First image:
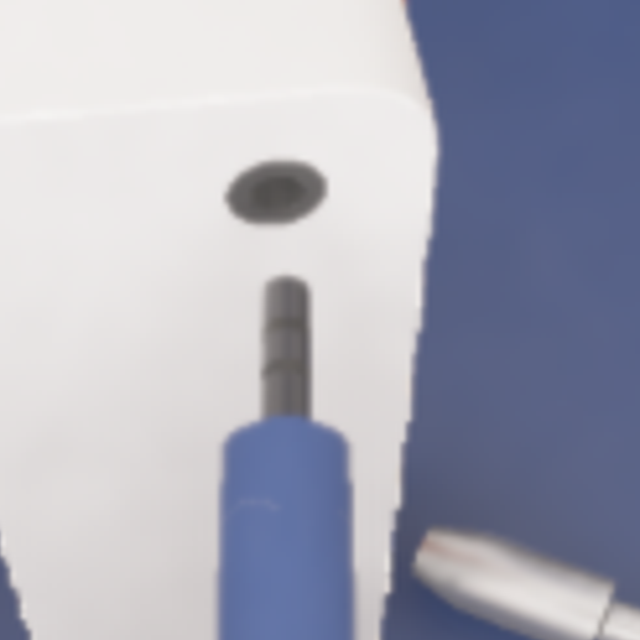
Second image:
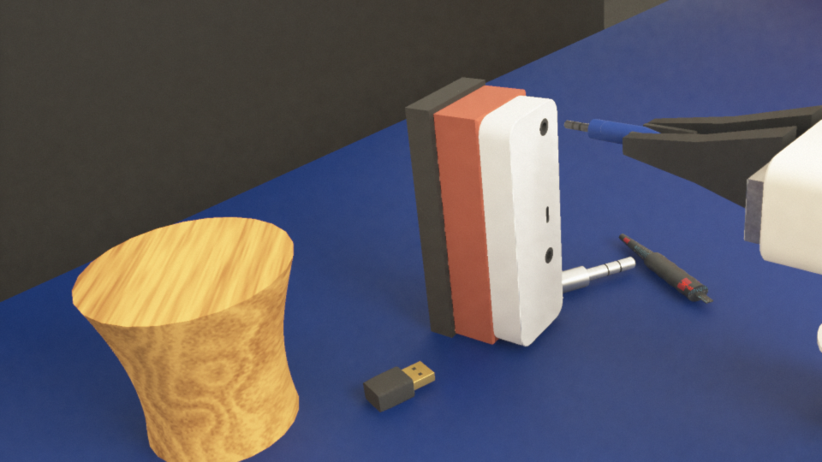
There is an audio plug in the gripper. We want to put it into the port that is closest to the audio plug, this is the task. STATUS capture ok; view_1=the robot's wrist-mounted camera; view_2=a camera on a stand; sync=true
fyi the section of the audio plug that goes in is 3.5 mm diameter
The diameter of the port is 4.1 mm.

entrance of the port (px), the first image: (276, 193)
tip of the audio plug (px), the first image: (286, 284)
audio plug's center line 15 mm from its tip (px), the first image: (286, 465)
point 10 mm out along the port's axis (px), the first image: (294, 297)
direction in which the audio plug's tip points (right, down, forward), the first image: [0.00, -0.65, 0.76]
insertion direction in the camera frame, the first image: [-0.13, -0.66, 0.74]
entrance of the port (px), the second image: (544, 127)
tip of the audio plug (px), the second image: (565, 124)
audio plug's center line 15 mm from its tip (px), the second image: (595, 129)
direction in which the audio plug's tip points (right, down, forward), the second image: [-0.71, -0.23, 0.67]
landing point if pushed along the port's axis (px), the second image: (543, 121)
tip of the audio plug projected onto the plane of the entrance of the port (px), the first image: (267, 168)

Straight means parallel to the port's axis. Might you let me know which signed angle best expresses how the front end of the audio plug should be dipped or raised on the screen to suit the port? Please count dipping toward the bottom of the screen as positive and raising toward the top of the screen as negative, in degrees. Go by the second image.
+2°

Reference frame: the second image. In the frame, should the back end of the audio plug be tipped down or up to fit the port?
up

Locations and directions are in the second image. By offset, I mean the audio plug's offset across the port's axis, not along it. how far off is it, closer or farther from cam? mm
closer, 1.9 mm

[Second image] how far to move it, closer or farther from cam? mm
farther, 1.9 mm

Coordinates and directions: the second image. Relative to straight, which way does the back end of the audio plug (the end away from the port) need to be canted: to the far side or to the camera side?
Far side

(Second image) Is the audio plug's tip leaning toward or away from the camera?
It's leaning away from the camera.

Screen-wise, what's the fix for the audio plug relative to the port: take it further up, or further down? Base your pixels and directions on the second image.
Take it further down on the screen.
